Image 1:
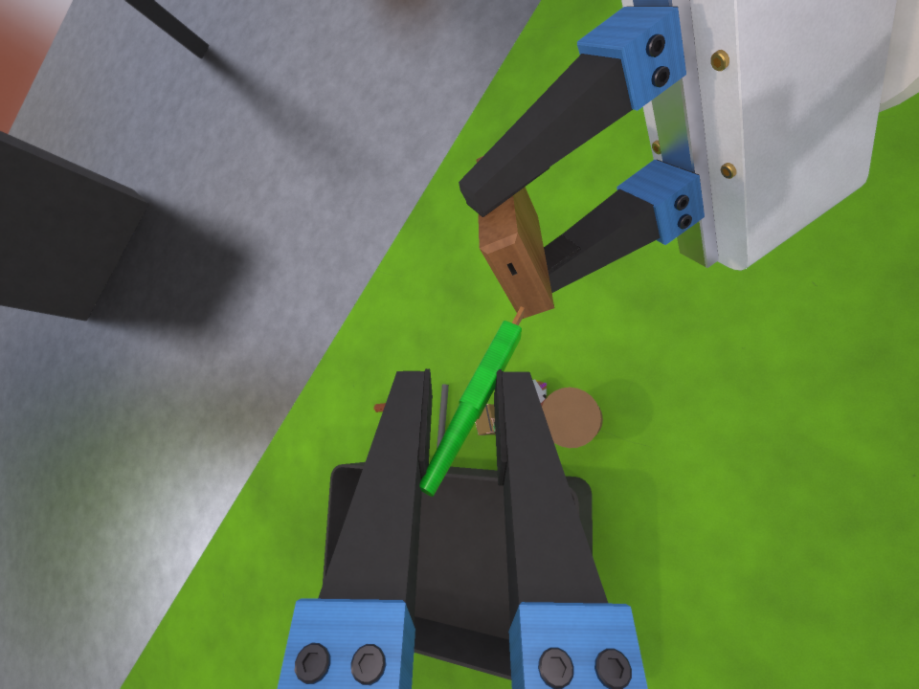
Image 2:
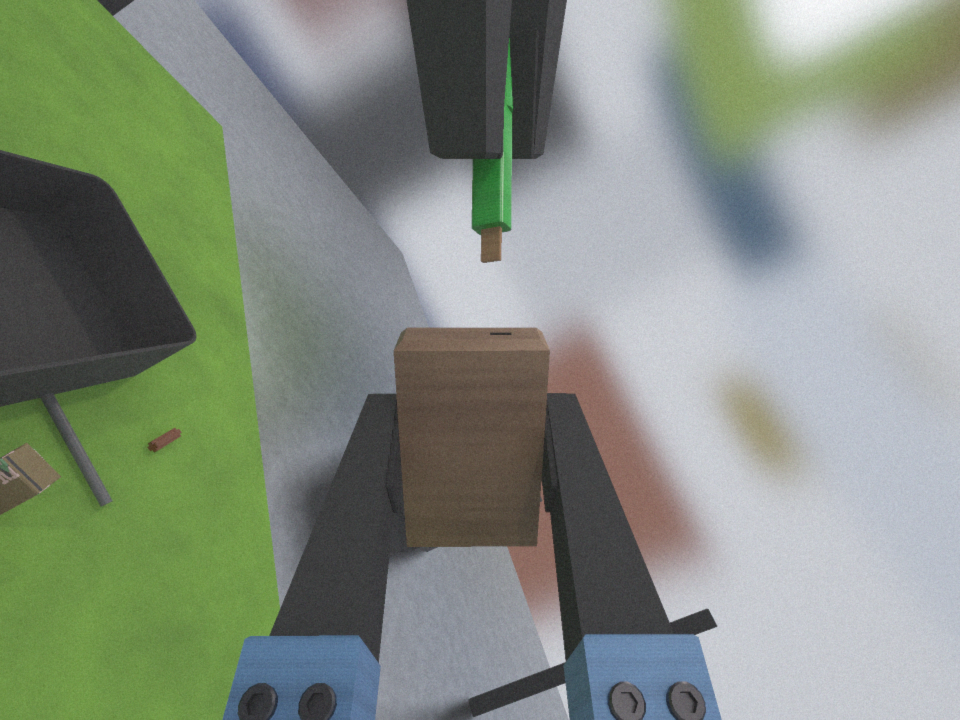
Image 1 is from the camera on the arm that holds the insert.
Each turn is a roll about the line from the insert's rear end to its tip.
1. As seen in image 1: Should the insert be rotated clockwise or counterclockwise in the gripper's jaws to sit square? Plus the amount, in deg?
3.2 degrees clockwise
